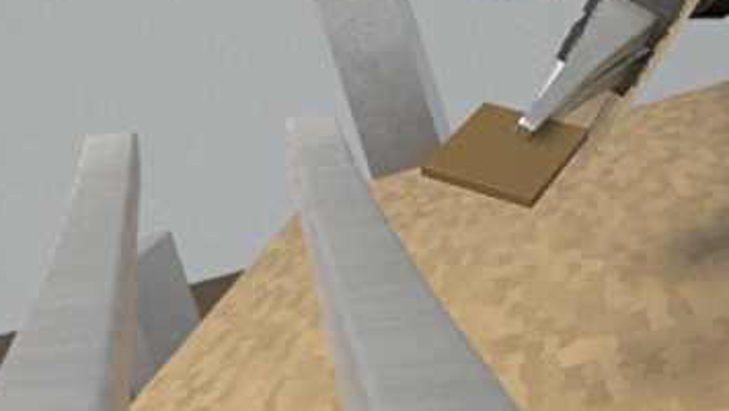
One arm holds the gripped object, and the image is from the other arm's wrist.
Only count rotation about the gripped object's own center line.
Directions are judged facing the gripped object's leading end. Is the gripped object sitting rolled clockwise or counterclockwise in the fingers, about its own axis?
counterclockwise
